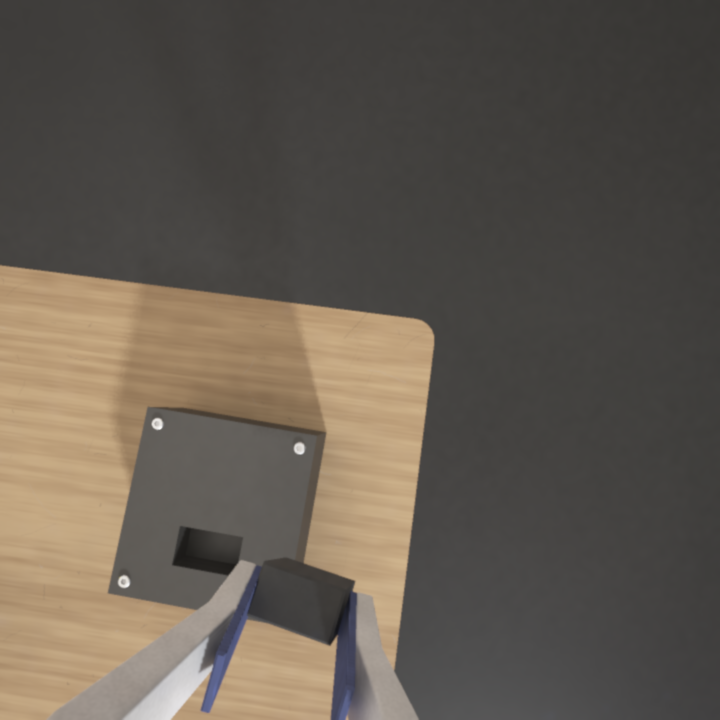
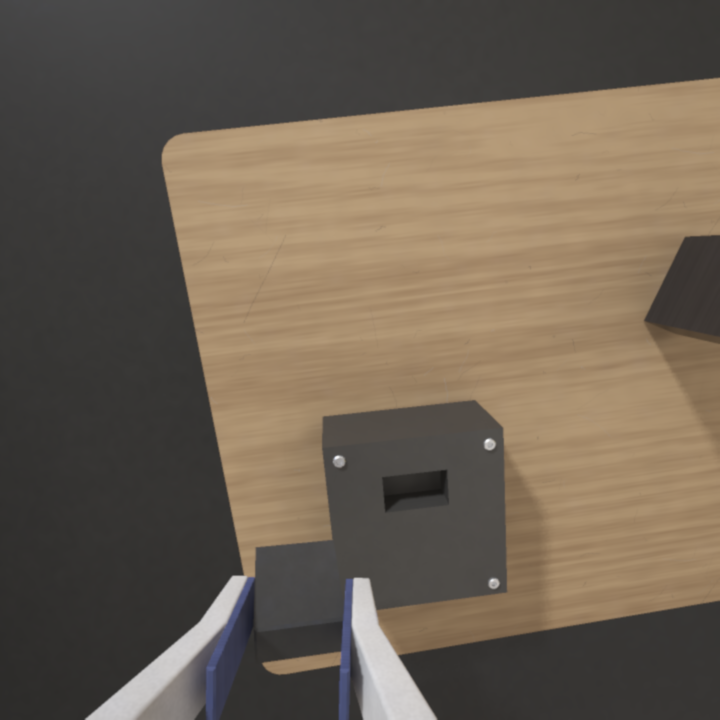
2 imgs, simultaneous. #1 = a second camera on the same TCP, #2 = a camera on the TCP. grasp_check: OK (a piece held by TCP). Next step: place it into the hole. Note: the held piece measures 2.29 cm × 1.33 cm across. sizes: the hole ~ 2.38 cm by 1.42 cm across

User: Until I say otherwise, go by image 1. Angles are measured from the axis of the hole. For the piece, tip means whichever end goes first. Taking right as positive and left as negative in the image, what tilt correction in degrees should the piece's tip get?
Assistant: -3°
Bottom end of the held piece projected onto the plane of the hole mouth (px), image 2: (299, 512)
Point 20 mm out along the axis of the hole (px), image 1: (185, 568)
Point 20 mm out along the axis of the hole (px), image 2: (427, 520)
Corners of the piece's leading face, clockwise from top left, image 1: (287, 560), (353, 582), (341, 624), (274, 600)

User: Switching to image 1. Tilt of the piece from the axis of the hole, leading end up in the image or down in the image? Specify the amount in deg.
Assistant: Down, 14°
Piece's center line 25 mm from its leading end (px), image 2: (300, 633)
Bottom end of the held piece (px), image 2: (294, 558)
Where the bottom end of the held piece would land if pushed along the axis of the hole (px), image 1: (323, 564)
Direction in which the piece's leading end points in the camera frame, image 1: [0.07, 0.34, 0.94]
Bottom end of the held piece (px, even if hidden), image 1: (313, 591)

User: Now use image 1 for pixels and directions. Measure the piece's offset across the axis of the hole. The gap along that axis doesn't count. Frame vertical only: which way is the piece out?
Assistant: Toward the bottom

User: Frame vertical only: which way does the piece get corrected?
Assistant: Toward the top
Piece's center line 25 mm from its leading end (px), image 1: (297, 601)
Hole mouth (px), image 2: (416, 491)
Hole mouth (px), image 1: (207, 551)

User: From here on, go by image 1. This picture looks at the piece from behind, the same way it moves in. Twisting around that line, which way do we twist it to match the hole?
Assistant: Counterclockwise.

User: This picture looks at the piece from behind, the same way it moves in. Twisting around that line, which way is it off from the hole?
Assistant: Clockwise.
